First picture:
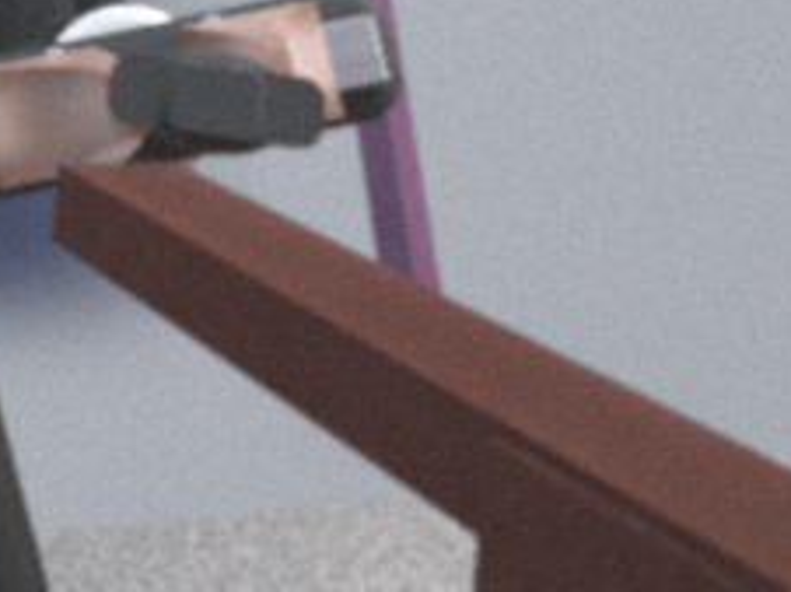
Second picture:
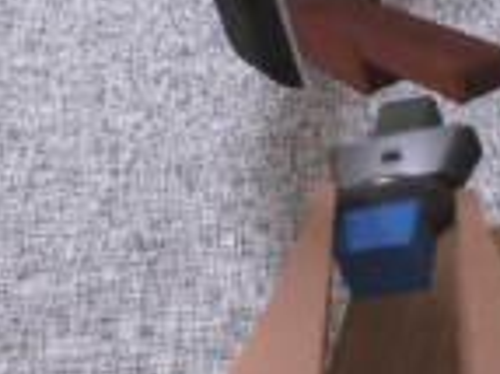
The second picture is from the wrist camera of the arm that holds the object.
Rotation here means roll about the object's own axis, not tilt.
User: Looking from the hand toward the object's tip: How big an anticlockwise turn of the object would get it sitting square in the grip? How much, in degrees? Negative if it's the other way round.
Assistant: -19
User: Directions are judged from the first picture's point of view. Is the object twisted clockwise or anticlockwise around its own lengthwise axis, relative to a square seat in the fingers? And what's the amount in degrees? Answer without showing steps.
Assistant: clockwise, 19°
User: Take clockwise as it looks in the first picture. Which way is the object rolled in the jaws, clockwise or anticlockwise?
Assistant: clockwise
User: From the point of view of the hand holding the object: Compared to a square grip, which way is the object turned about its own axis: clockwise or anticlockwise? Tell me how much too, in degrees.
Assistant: anticlockwise, 19°
